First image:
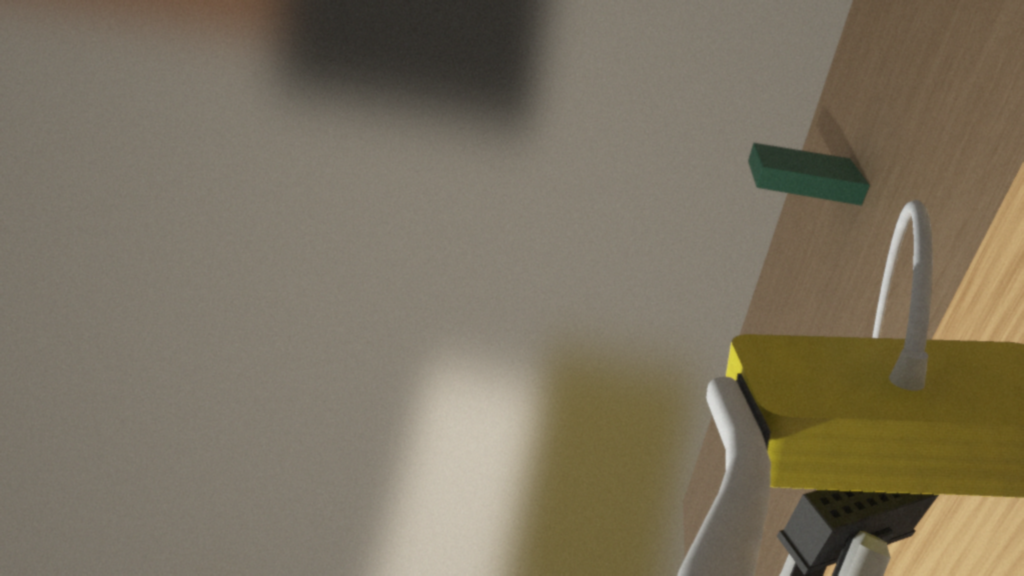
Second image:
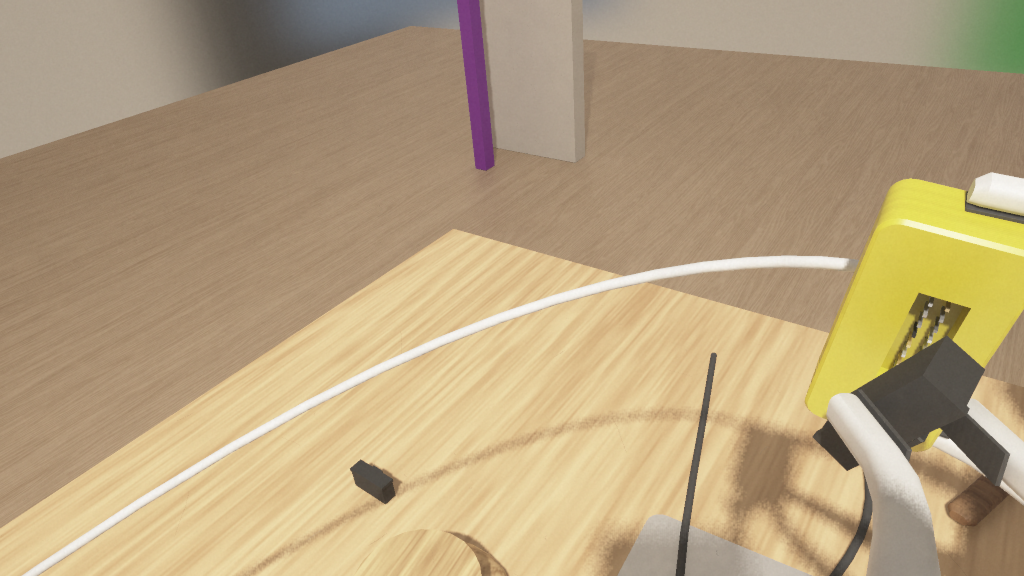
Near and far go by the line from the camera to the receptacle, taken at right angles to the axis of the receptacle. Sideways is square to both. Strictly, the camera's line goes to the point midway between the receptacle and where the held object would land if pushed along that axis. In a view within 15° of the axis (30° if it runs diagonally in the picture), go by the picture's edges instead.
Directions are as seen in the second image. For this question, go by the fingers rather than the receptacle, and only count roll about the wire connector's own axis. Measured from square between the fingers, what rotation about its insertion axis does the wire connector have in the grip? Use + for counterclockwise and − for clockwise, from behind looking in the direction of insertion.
-25°
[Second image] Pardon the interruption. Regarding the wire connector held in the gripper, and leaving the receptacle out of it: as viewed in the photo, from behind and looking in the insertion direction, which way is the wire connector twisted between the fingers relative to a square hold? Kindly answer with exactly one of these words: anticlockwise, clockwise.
clockwise
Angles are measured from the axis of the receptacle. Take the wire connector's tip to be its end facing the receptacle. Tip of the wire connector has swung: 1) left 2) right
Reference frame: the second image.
2
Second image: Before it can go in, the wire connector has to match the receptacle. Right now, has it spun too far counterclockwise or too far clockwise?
clockwise
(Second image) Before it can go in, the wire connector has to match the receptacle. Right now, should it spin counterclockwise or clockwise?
counterclockwise
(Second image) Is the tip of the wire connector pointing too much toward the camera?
No
